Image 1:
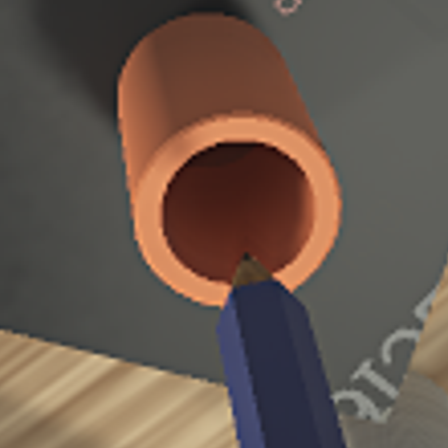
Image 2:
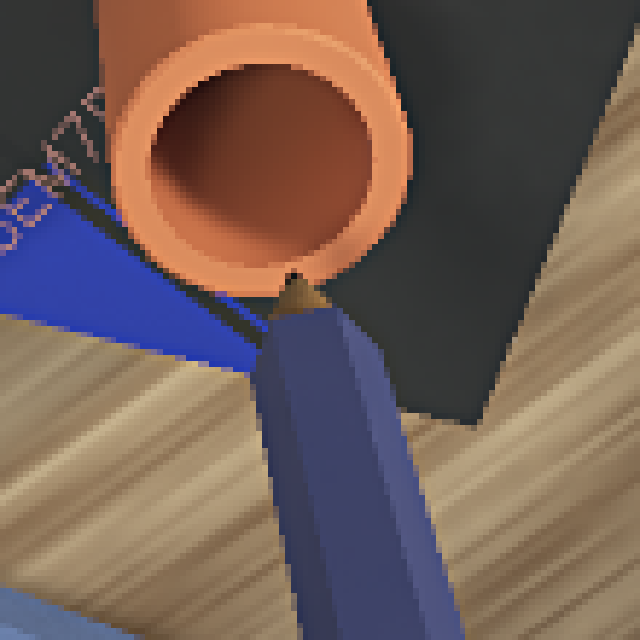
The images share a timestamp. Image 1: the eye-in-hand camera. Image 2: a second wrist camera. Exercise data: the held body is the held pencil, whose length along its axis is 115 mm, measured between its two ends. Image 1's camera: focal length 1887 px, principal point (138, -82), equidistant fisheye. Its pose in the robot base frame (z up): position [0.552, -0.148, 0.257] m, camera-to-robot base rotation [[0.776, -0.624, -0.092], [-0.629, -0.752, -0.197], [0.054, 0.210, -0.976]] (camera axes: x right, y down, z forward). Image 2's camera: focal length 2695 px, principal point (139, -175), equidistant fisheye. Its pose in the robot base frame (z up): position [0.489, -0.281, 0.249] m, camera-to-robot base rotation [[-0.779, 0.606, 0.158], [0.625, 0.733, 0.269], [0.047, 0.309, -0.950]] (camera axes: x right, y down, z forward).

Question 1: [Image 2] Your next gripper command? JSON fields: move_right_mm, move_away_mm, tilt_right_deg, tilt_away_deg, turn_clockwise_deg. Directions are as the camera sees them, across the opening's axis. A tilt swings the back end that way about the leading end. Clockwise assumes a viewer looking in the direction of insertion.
{"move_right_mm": -0.5, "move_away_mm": -1.3, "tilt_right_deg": -1, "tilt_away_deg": 3, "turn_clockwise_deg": 0}
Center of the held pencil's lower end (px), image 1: (246, 256)
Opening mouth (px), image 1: (238, 213)
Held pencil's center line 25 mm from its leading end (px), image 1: (279, 393)
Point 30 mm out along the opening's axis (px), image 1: (276, 343)
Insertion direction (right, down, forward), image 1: [-0.05, -0.21, 0.98]
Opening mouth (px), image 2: (261, 166)
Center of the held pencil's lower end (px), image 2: (293, 276)
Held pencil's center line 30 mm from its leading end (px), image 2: (351, 513)
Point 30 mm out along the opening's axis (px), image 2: (308, 390)
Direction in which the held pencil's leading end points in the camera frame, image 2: [-0.05, -0.26, 0.96]
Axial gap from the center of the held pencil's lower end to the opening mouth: 14 mm
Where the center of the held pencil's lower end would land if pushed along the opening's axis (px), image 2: (272, 181)
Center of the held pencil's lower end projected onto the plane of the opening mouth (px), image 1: (230, 202)
